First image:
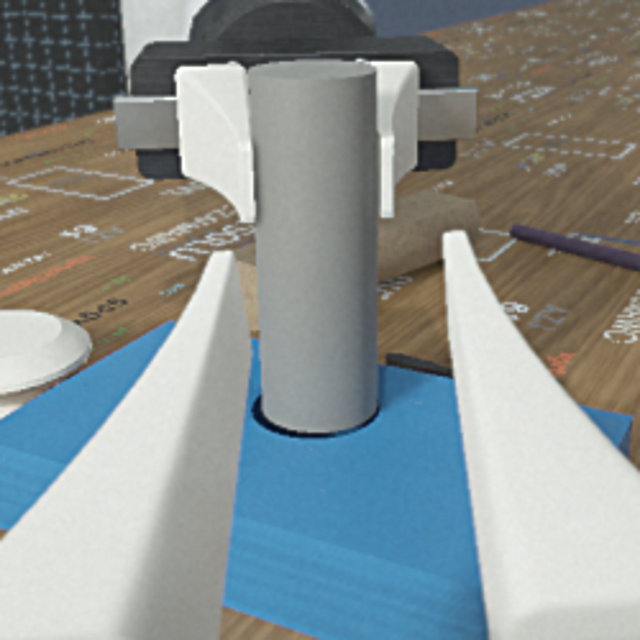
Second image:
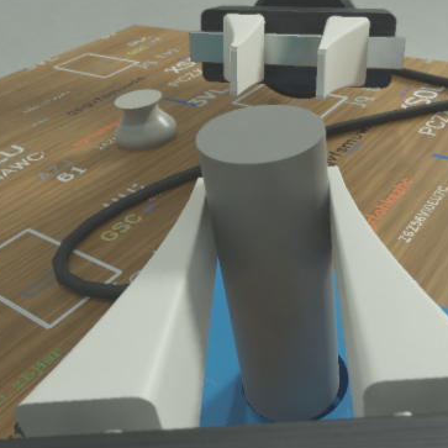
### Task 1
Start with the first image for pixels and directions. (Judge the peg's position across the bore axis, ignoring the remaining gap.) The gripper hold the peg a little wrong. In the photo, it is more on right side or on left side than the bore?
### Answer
Right side

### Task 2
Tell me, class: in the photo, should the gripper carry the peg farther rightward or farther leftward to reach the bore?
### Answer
It should carry it farther leftward.

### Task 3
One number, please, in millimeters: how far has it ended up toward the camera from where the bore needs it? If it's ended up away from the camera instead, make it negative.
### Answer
-1.0 mm

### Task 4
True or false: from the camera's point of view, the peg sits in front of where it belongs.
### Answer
False

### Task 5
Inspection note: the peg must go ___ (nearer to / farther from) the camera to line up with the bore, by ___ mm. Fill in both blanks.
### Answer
Nearer to, 1.0 mm
